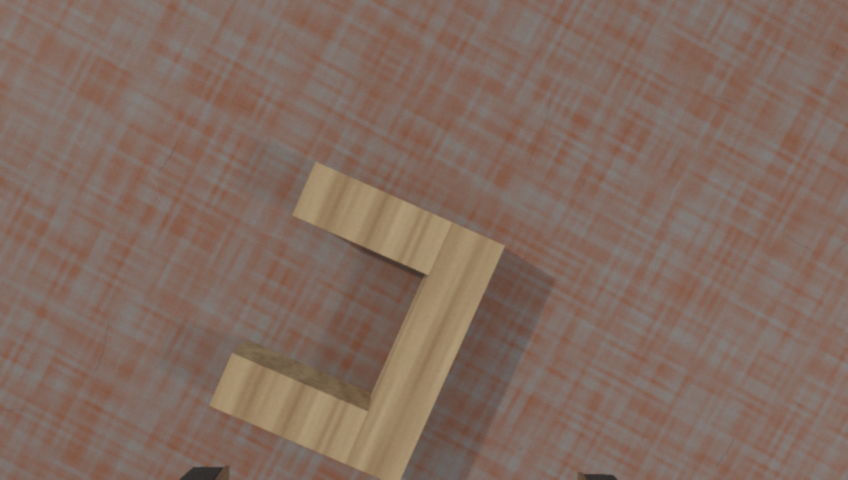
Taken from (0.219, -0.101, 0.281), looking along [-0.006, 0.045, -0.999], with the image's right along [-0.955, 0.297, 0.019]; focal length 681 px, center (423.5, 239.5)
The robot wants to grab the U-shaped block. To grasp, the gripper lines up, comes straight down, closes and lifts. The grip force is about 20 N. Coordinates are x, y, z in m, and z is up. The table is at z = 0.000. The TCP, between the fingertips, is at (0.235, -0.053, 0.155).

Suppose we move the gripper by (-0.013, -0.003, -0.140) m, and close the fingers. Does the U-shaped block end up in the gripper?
Yes

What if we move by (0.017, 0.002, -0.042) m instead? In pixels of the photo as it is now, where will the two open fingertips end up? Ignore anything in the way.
(209, 437) and (471, 442)
